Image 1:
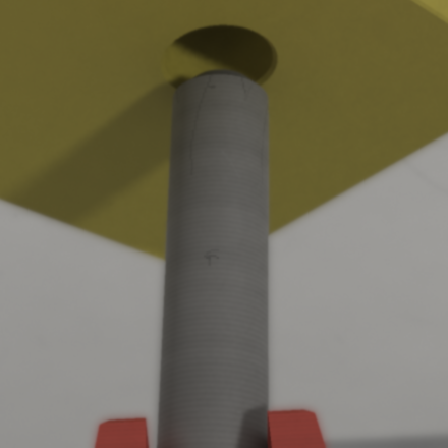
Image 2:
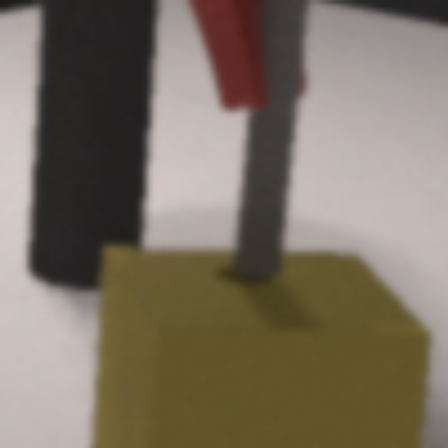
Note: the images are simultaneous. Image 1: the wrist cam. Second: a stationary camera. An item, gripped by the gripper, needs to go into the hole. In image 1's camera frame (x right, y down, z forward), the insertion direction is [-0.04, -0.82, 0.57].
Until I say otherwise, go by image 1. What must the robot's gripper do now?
Swing the item's back end 5° right and 4° to the near side, pivoting on its tip. Shift the item 3 mm to the near side. Then slide it straight in.

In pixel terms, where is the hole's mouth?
[219, 63]

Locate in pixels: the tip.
[220, 86]

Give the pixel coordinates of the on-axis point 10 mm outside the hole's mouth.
[224, 144]

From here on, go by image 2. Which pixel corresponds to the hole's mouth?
[242, 275]

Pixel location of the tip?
[256, 276]

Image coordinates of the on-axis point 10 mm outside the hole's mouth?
[245, 228]

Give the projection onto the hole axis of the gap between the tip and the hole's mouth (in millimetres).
1 mm

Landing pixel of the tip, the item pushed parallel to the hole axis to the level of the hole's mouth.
[256, 278]

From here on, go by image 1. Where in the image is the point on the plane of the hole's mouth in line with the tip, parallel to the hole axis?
[220, 82]

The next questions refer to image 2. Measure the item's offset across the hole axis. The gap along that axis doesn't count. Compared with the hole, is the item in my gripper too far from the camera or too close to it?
It's too close to the camera.
